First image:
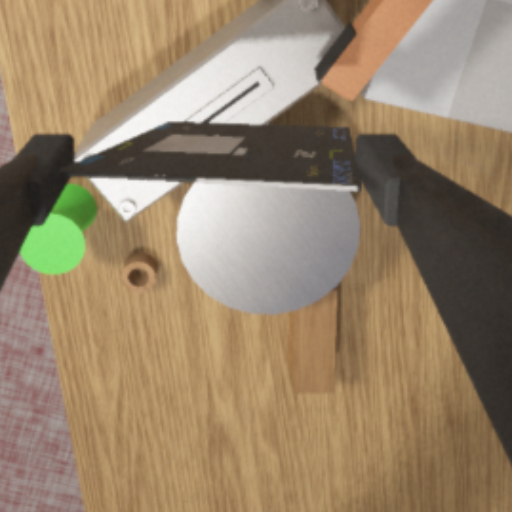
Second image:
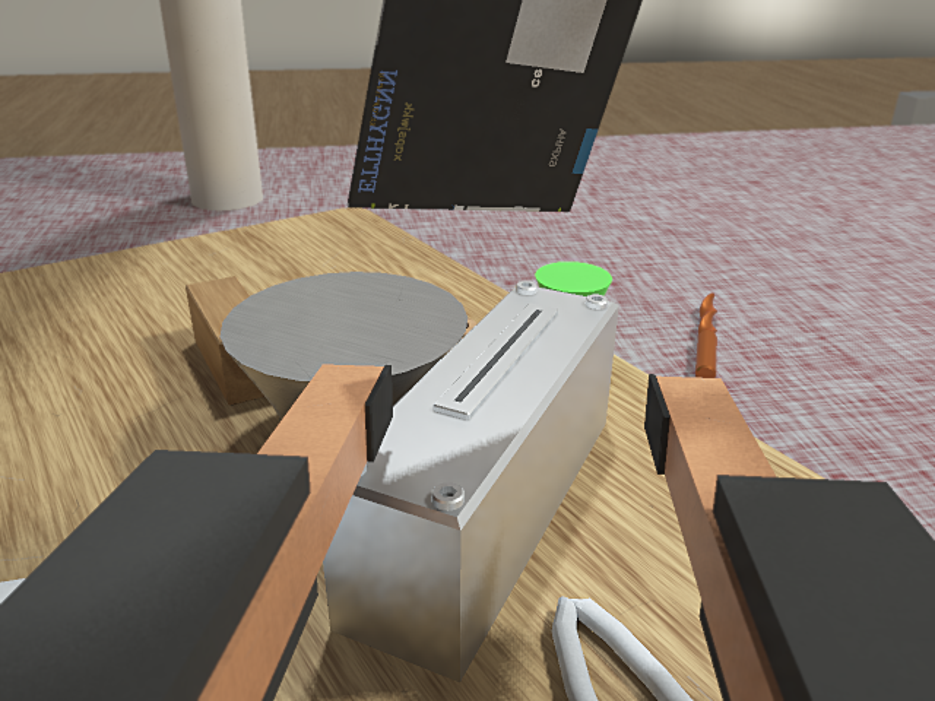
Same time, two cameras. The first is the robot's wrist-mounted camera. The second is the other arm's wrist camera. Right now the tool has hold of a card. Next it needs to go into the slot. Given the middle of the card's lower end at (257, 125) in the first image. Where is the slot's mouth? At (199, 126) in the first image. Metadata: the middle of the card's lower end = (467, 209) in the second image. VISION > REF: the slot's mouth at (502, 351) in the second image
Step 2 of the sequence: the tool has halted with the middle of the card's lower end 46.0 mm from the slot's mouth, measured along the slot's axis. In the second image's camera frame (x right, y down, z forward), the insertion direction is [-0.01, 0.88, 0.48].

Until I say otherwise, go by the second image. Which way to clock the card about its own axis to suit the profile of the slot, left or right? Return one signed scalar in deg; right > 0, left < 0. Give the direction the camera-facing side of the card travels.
37
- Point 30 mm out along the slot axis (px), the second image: (506, 244)
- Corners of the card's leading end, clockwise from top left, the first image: (173, 121), (344, 126), (344, 129), (173, 123)

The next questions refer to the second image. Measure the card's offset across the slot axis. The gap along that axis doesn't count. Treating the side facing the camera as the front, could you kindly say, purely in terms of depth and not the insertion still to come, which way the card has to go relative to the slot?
Toward the back

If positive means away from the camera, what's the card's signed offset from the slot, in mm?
-22 mm

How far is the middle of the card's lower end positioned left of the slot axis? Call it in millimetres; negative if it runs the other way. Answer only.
9

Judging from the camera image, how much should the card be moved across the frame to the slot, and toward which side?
9 mm toward the right
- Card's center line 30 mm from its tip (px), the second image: (504, 68)

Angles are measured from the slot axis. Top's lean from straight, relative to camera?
4° toward the camera.

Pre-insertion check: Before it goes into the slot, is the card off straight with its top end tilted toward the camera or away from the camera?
Its top end is tilted 4° toward the camera.

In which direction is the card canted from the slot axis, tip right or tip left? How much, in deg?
Left, 14°

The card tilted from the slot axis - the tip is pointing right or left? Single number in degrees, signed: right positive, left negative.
-14
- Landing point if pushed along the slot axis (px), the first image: (249, 88)
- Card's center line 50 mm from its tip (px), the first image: (232, 150)
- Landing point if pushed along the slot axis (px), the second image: (465, 393)
